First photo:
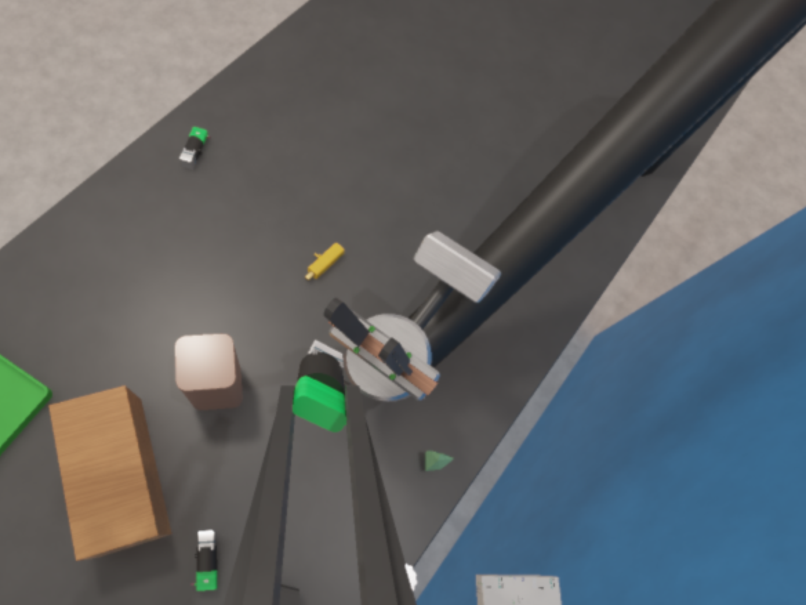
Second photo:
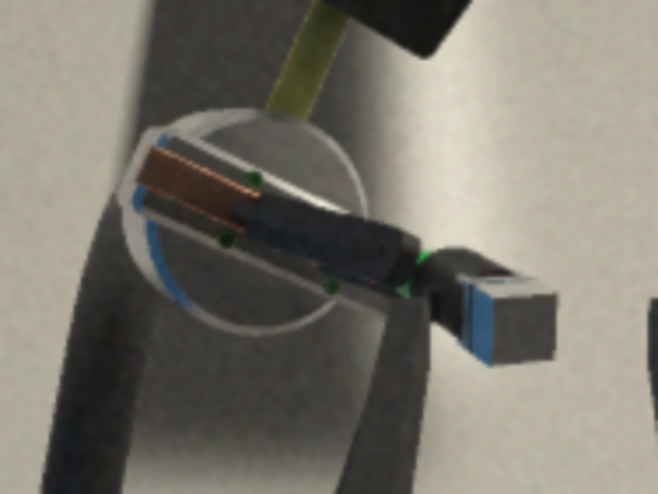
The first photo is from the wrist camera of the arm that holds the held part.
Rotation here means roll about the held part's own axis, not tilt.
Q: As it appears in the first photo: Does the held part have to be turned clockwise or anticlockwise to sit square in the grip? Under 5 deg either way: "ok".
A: Anticlockwise

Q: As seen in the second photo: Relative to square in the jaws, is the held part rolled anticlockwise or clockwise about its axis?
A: Anticlockwise
